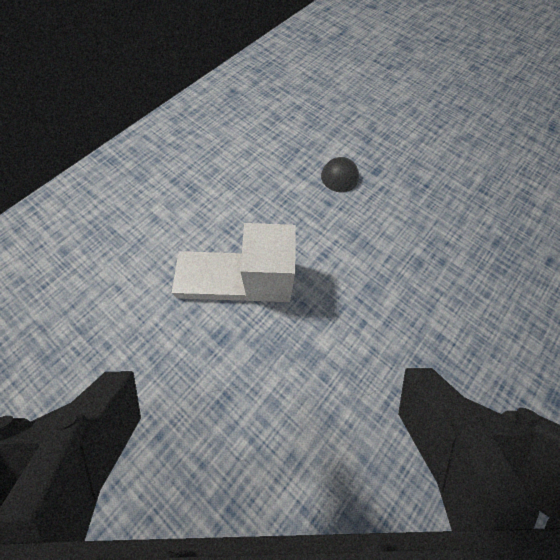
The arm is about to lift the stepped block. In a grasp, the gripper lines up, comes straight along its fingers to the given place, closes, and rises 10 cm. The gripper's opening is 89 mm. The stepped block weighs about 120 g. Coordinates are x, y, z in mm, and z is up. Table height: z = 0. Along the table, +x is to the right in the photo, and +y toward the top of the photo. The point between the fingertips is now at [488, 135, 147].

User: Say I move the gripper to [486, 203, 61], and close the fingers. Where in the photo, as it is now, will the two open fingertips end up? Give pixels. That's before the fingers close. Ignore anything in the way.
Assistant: [204, 292] and [334, 292]

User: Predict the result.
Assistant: The fingers miss it, and close on air.

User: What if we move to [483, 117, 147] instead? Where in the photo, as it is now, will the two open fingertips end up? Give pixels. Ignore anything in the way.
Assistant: [112, 456] and [395, 451]

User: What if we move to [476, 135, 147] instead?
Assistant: [100, 395] and [366, 392]

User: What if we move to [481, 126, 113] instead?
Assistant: [150, 419] and [358, 416]

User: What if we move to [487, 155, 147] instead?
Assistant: [144, 337] and [390, 335]

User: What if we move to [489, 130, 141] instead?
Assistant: [145, 413] and [399, 409]

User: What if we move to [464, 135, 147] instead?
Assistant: [64, 395] and [331, 392]

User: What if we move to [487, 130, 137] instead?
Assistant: [145, 411] and [391, 407]
